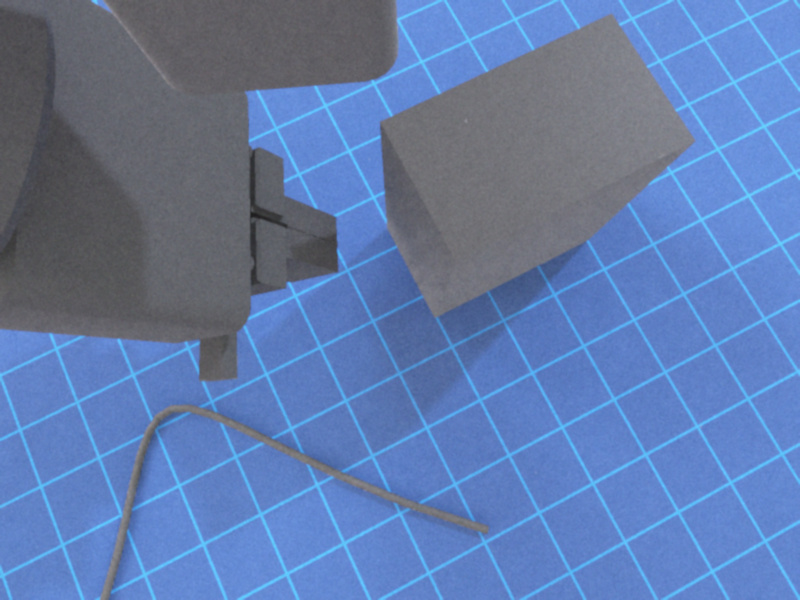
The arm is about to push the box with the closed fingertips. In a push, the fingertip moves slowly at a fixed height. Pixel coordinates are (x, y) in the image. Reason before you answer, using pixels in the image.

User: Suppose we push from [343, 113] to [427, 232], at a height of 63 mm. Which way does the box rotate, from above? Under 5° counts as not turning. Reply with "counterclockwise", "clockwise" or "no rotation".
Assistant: Center of mass: [506, 194]
Looking along the push, its line passes 35 mm right of the center of mass.
Pushing on the right turns it counterclockwise.
Answer: counterclockwise
